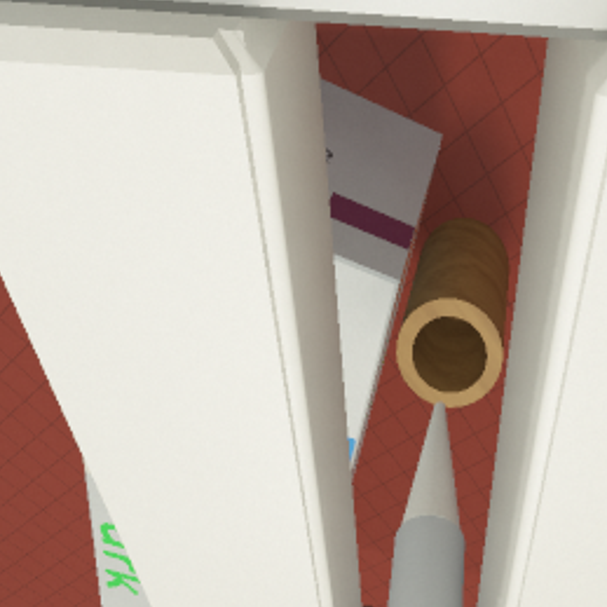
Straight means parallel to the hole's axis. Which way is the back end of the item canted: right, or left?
It's canted right.
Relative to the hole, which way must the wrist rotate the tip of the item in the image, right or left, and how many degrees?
Right, 3 degrees
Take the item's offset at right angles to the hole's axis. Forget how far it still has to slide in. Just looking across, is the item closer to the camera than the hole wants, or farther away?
closer
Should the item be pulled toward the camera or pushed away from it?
pushed
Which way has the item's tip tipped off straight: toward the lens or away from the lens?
Toward the lens, by 4°.
